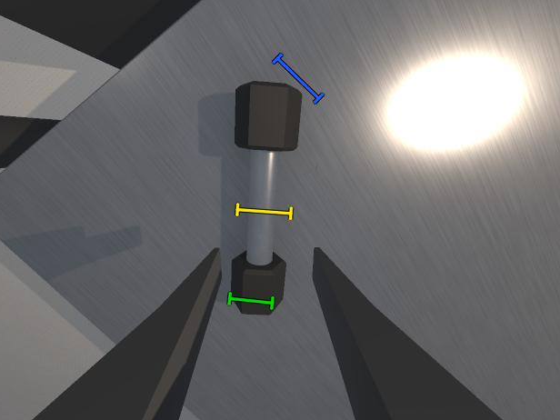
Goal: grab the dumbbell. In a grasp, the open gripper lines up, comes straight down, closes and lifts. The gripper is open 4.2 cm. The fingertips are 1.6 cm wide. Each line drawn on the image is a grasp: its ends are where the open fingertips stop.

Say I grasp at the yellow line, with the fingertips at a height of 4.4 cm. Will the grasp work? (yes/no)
no
